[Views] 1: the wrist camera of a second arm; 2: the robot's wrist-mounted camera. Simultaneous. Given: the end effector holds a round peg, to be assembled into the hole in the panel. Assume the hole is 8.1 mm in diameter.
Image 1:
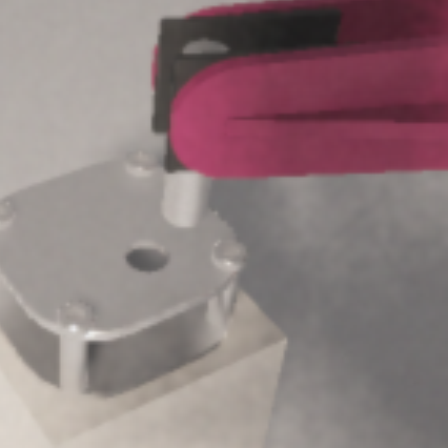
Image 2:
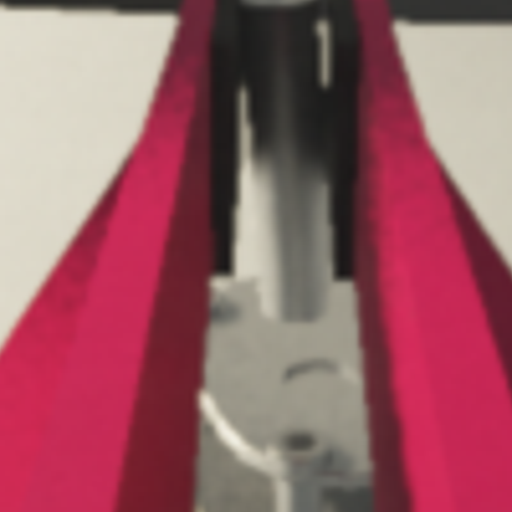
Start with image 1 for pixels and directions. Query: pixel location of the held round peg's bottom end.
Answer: (184, 211)
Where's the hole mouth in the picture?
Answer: (147, 256)
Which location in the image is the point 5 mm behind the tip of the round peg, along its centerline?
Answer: (187, 190)
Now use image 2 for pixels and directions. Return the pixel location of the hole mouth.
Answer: (320, 378)
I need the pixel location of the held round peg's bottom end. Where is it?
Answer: (298, 304)
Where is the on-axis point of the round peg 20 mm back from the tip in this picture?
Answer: (286, 127)
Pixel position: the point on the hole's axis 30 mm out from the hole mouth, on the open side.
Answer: (323, 131)
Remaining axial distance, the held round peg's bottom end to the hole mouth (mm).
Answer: 12.6 mm
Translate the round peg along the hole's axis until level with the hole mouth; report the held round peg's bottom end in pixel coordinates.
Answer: (298, 404)
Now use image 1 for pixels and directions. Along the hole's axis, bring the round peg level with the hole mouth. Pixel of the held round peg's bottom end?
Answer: (177, 263)
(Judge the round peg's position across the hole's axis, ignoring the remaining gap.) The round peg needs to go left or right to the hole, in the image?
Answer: Left
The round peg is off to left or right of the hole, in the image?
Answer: Right
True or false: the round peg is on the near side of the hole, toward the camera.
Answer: True
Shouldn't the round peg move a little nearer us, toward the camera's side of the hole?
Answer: No
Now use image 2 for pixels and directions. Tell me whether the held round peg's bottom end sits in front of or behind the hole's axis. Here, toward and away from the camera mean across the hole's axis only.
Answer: In front
